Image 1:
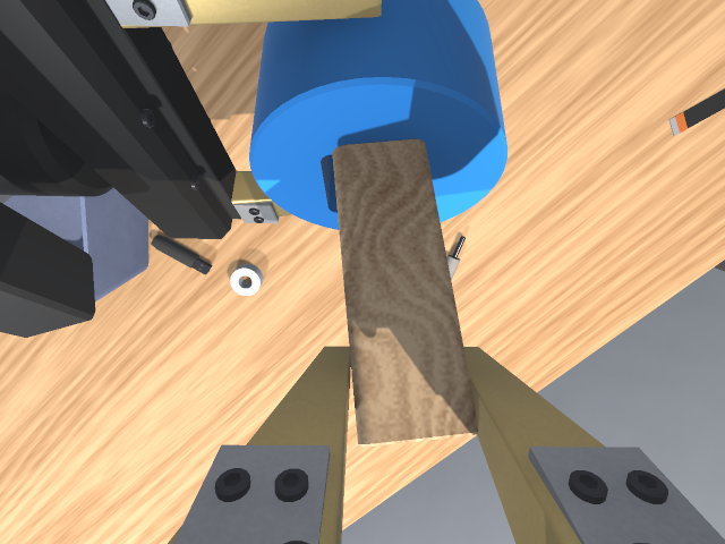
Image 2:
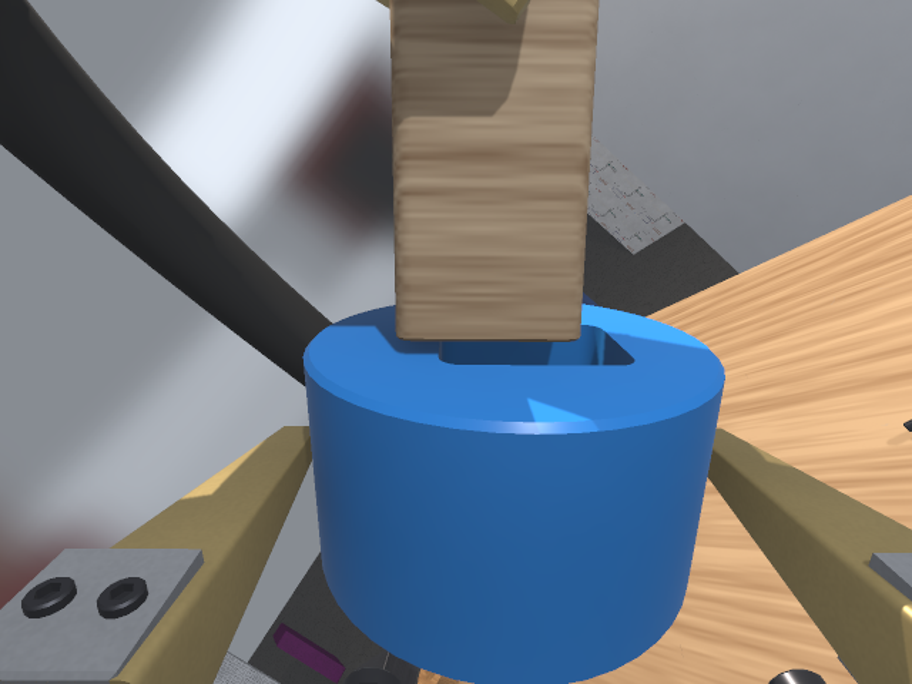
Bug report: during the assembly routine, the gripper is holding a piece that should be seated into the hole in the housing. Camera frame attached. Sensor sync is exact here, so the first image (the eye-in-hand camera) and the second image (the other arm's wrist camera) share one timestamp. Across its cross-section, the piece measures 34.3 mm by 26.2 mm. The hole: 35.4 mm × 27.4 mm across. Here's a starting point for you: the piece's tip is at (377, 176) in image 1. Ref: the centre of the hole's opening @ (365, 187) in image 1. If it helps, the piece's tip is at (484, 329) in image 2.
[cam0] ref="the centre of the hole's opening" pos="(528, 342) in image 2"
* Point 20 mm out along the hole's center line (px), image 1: (365, 241)
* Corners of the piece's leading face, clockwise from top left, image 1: (333, 145), (424, 138), (410, 200), (340, 206)
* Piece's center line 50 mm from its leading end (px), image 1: (398, 334)
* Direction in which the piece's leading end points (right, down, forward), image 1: [-0.10, -0.94, 0.34]
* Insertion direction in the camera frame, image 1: [0.00, -0.94, 0.34]
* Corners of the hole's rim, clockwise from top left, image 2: (441, 323), (597, 324), (642, 365), (437, 364)
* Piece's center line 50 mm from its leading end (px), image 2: (489, 64)
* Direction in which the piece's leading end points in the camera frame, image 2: [-0.01, 0.98, 0.19]
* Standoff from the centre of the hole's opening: 1.5 mm
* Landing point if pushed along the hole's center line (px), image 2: (484, 336)
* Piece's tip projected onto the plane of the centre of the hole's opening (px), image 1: (377, 172)
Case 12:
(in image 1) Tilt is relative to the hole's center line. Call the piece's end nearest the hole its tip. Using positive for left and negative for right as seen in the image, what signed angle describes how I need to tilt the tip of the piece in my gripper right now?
-6.0°
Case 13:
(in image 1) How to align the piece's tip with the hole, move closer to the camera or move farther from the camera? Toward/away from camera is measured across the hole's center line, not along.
Farther
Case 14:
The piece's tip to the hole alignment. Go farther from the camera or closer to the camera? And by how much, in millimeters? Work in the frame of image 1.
Farther, 8.5 mm
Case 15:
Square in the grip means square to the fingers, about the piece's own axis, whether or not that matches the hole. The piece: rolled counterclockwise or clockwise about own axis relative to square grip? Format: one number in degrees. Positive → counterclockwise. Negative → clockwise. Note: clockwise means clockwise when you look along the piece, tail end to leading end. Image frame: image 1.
0.0
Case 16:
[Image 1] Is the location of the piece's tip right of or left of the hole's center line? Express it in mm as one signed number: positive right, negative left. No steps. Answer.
+3.8
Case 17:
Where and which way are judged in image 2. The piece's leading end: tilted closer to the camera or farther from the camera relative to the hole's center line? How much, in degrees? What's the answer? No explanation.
Closer, 6.0°
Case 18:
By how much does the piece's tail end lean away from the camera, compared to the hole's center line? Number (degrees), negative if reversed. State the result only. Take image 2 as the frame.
+6.0
